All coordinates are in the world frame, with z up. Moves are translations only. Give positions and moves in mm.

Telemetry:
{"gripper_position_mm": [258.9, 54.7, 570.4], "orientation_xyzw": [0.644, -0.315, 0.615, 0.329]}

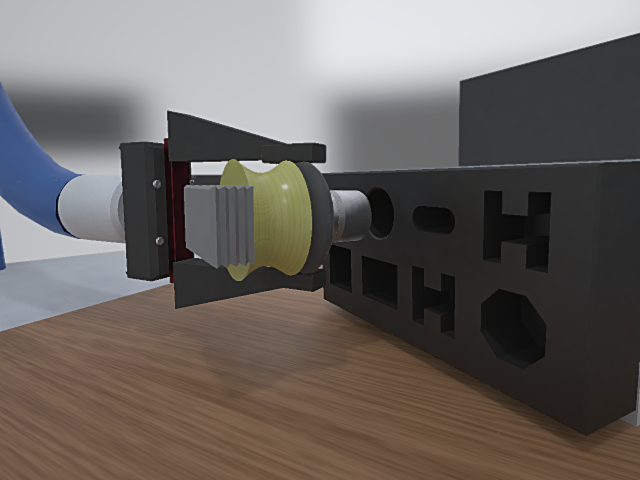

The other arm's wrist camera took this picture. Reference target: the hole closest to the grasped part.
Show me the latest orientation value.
[0.644, -0.315, 0.615, 0.329]

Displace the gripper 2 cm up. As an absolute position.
[258.9, 54.7, 590.4]
